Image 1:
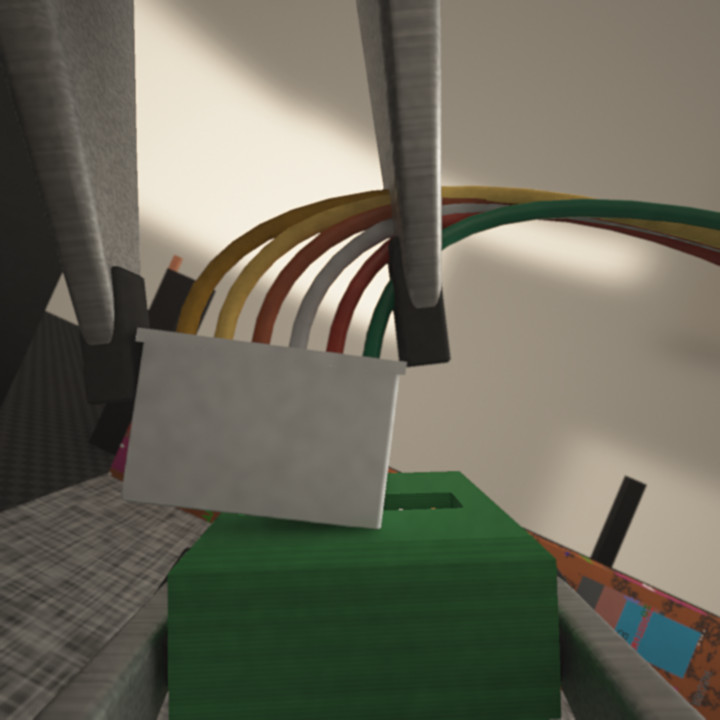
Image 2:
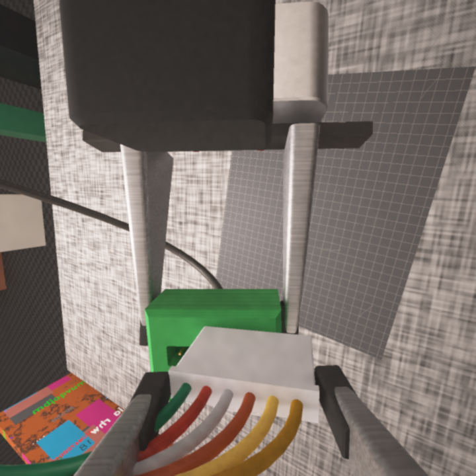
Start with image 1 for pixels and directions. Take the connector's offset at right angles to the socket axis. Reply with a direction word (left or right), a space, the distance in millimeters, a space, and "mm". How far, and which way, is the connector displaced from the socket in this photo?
left 16.0 mm

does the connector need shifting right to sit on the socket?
yes

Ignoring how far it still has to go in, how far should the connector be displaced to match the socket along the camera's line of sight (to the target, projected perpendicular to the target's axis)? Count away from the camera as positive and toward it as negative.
+7.3 mm

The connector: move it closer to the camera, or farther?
Farther

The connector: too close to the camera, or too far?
Too close

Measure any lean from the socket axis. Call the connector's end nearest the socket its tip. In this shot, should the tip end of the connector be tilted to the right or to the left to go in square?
It should be tilted to the right.

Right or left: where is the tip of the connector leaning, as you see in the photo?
left
